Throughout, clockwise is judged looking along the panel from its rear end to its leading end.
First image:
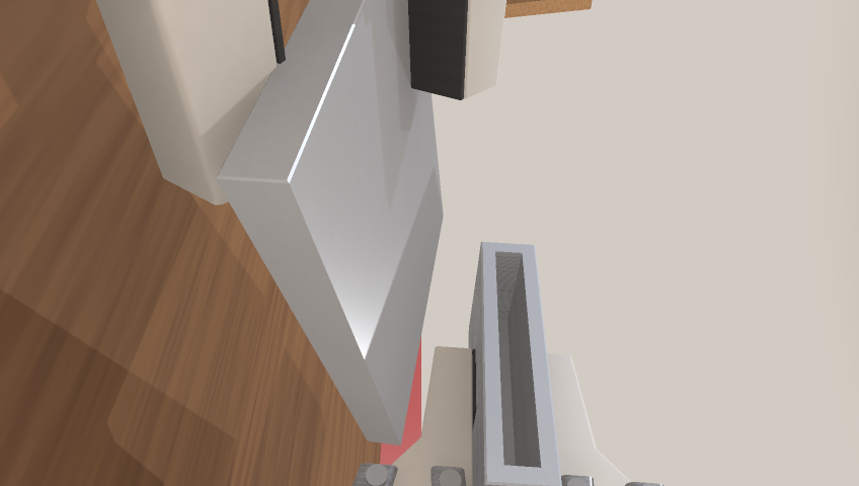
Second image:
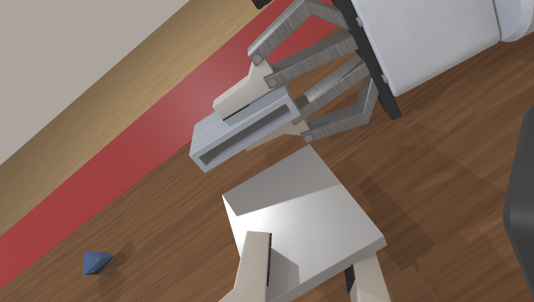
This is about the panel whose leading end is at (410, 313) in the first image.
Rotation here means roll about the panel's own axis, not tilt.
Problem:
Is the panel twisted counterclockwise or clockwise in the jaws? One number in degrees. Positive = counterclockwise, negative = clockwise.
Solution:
+29
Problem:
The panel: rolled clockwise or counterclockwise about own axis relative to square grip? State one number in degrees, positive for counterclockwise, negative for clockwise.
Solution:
+29
